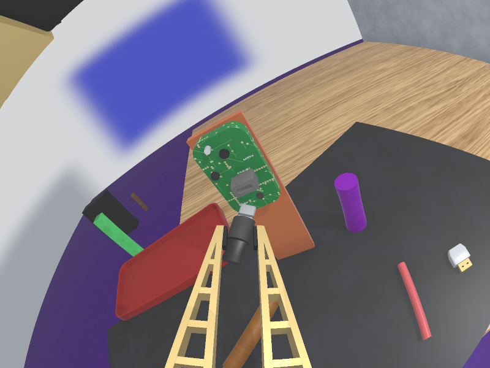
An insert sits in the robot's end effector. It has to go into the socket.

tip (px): [248, 206]
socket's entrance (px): [244, 188]
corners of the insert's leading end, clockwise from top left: [241, 203], [256, 206], [255, 208], [241, 205]
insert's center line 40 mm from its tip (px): [232, 258]
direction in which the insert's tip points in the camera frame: [0.26, -0.72, 0.65]
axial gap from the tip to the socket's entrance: 12.8 mm
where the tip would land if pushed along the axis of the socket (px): [248, 194]
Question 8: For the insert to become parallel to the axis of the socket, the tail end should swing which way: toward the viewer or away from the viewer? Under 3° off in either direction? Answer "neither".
toward
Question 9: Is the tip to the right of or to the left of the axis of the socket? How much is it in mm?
right, 2.2 mm
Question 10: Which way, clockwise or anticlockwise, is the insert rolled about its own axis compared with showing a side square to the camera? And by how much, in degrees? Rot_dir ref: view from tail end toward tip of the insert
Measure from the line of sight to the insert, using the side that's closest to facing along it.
anticlockwise, 10°
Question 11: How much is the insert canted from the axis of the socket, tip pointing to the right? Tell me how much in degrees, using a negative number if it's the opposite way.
16
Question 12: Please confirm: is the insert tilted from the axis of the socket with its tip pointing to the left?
no
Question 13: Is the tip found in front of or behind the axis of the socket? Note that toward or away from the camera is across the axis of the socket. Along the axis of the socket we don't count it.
behind
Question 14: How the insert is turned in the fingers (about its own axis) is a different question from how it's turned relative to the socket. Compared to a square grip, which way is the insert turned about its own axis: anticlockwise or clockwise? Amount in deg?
anticlockwise, 1°
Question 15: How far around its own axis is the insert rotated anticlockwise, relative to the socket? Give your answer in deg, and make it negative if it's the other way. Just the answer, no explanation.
-29
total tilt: 19°
